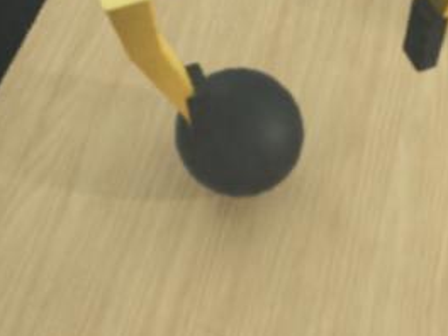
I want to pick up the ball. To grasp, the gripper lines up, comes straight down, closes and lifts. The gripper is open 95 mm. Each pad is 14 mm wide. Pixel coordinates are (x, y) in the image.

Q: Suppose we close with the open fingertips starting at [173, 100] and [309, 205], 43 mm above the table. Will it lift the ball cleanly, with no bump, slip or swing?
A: Yes.
